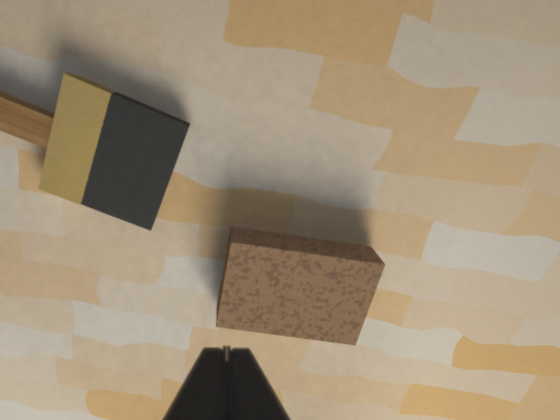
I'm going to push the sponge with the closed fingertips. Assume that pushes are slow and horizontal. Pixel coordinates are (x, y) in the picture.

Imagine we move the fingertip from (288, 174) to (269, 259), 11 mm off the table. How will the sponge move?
It slides, and turns counterclockwise by about 15° (seen from above).
